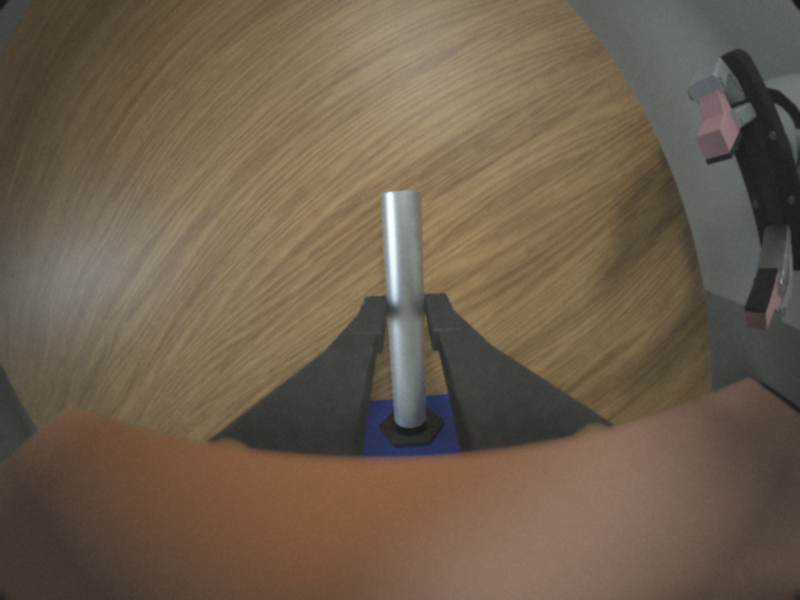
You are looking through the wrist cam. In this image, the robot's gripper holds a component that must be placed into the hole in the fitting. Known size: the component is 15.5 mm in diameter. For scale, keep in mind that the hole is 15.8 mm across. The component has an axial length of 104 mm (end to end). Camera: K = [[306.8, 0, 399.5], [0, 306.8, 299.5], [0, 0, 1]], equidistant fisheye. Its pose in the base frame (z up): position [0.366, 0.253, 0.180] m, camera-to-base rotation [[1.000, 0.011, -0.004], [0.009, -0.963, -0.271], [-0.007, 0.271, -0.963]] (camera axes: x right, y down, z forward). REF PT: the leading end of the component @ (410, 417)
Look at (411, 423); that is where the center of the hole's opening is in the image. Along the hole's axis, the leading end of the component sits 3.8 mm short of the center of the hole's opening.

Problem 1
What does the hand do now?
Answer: Tilt the component's tail end 3 degrees to the left, pivoting on its leading end. Then slide it straight in.
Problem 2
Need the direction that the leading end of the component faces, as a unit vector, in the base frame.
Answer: [0.05, -1.00, -0.03]
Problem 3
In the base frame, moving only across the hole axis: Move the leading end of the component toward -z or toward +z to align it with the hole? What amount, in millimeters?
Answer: 0.1 mm +z
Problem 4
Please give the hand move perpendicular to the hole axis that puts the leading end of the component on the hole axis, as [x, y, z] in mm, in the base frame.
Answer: [0.1, 0.0, 0.1]
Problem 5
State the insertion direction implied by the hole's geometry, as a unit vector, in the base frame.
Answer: [0.12, -0.99, 0.00]
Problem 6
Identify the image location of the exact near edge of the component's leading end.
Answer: (411, 427)
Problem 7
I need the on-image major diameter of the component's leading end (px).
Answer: 31
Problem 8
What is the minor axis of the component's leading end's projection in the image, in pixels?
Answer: 19
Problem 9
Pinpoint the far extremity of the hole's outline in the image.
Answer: (410, 414)
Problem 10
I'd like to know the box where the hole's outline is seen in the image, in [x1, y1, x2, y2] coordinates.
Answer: [395, 414, 426, 433]
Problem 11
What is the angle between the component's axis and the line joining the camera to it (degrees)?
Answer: 51
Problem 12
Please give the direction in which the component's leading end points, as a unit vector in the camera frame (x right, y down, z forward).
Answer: [0.05, 0.95, 0.30]
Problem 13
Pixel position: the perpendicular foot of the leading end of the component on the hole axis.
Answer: (410, 417)
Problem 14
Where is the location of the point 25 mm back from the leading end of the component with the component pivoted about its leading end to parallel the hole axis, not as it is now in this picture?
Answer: (405, 374)
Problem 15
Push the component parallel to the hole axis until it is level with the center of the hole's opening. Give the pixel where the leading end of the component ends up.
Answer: (410, 423)
